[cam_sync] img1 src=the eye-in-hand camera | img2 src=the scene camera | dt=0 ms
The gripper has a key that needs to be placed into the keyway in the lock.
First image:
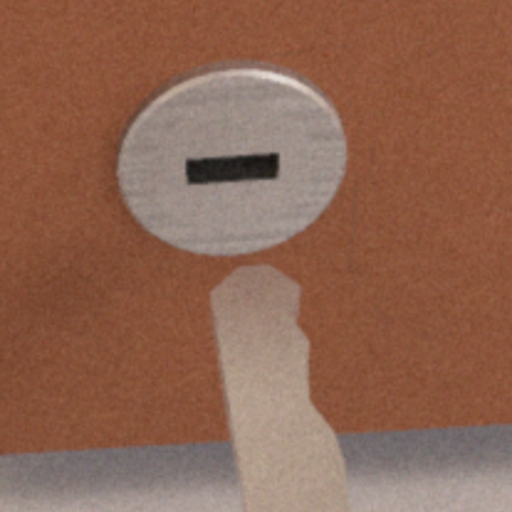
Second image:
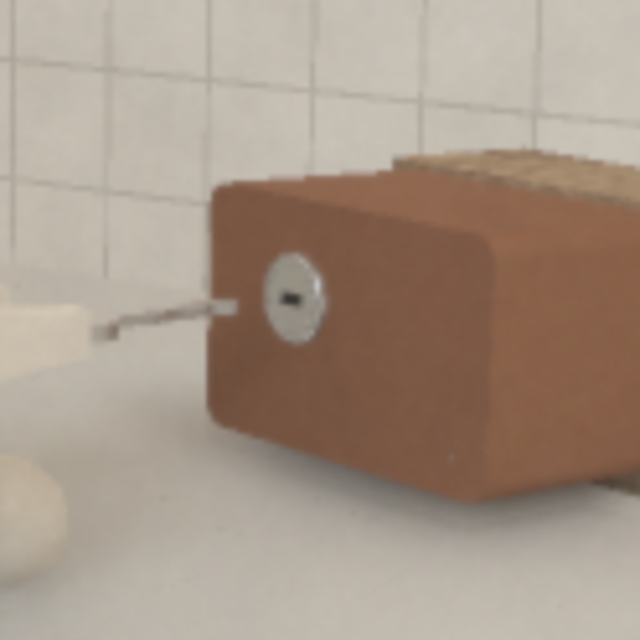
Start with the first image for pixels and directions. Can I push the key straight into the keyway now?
Yes. It's lined up and straight, so slide it straight in.
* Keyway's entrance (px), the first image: (232, 168)
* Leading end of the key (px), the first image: (254, 277)
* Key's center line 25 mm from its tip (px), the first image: (298, 496)
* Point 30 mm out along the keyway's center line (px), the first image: (278, 401)
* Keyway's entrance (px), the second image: (291, 299)
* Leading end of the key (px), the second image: (234, 305)
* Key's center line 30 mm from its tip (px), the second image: (114, 319)
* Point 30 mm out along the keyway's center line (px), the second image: (176, 312)
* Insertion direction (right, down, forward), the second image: [0.70, -0.10, 0.71]
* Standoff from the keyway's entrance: 15.2 mm
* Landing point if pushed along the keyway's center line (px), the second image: (291, 299)
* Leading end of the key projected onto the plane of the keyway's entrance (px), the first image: (232, 168)
